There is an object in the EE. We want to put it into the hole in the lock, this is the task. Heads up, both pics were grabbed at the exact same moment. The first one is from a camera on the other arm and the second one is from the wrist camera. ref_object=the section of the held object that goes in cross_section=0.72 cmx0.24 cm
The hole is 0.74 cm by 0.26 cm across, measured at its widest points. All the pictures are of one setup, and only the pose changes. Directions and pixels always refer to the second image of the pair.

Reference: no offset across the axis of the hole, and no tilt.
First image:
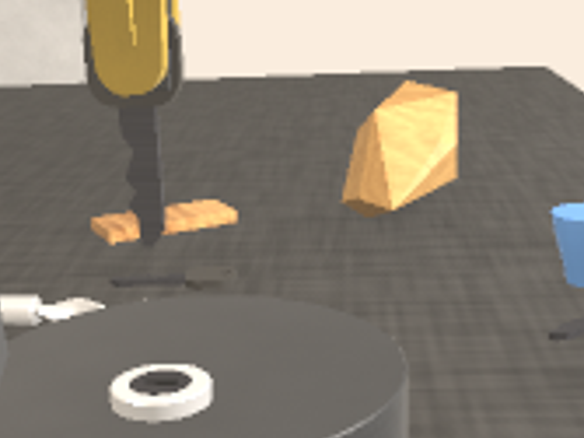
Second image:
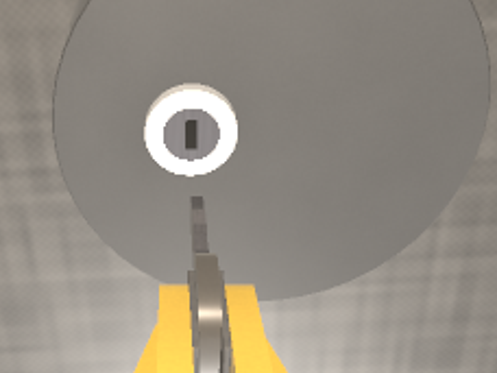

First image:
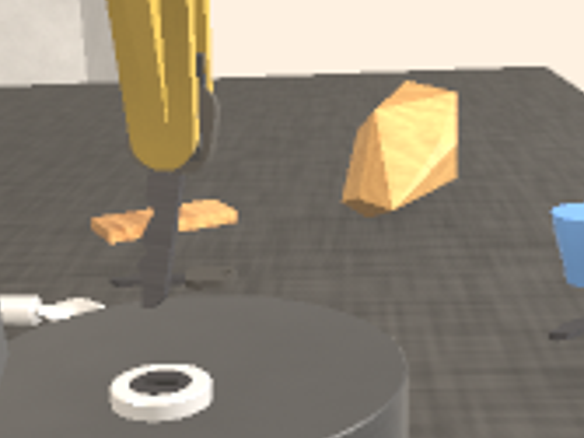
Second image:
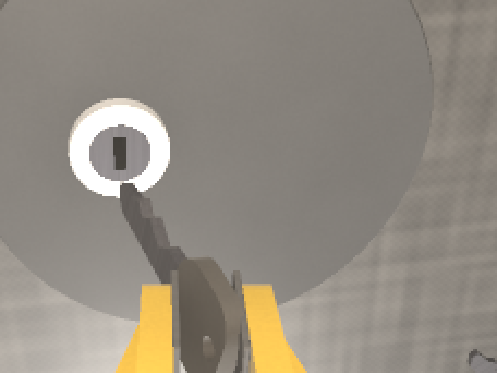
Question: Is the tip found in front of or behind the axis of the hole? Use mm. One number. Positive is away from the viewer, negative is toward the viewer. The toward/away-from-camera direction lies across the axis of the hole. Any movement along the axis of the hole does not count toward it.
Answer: -1.3

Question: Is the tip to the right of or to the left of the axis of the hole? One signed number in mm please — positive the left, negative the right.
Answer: -0.2

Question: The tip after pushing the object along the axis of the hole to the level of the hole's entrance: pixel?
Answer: (120, 147)

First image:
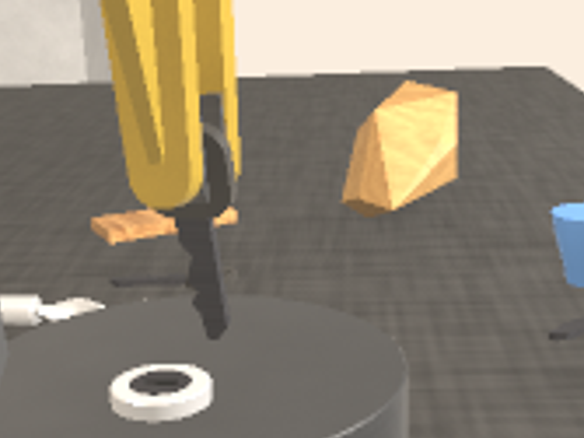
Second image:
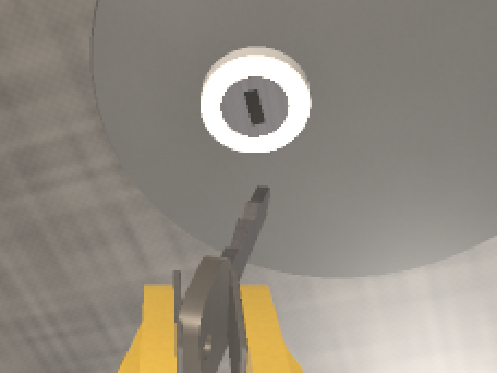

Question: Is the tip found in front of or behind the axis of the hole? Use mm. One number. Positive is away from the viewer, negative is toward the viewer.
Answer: +12.0

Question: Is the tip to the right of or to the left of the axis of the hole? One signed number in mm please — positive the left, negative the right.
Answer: -2.4

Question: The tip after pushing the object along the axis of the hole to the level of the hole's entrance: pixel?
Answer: (264, 160)

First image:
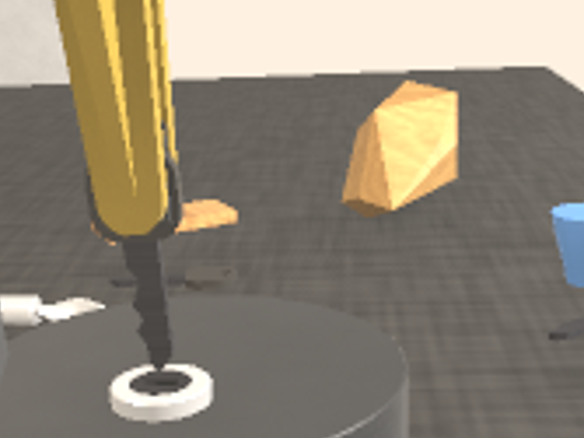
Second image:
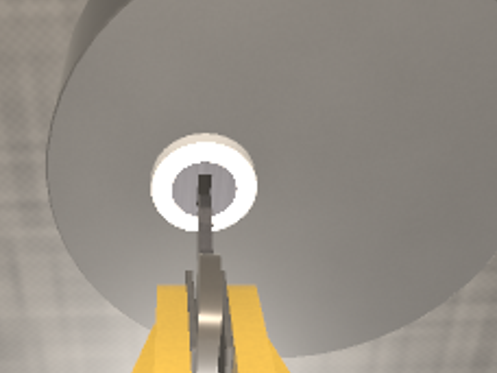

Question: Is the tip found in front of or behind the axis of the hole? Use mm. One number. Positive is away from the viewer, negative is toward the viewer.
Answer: -0.1

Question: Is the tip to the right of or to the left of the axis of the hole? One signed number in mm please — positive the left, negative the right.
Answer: +0.1

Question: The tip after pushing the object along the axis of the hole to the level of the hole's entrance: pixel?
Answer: (203, 189)

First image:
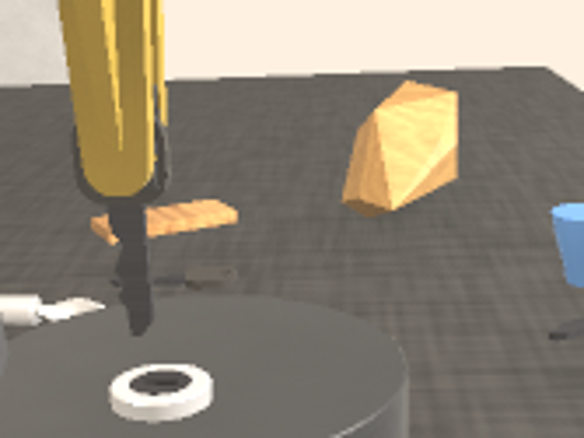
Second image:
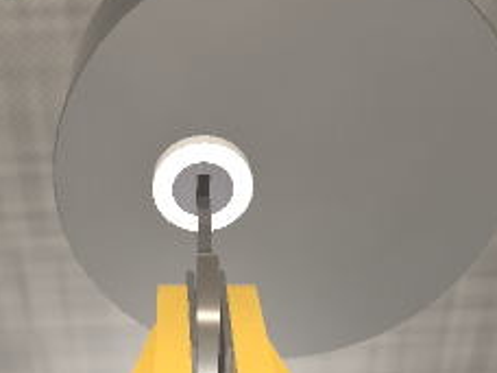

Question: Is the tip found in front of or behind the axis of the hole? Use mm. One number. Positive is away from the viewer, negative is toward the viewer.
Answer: -3.7

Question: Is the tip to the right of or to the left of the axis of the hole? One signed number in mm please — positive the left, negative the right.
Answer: +0.1

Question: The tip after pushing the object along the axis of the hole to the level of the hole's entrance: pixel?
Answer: (200, 174)

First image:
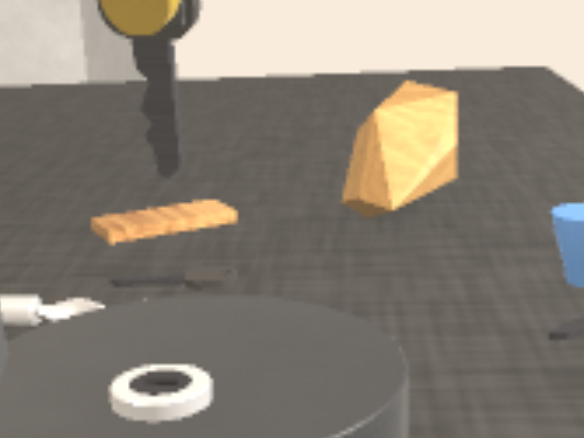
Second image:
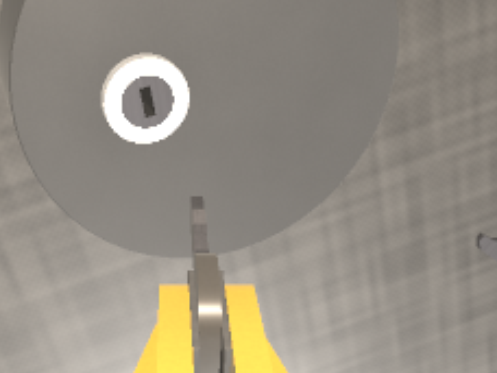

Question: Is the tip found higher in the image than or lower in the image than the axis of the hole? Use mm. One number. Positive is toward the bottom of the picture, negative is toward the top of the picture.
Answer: +5.6

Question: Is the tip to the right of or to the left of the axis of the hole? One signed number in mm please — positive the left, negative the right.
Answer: +1.1

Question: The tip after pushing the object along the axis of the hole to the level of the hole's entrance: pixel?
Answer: (143, 124)
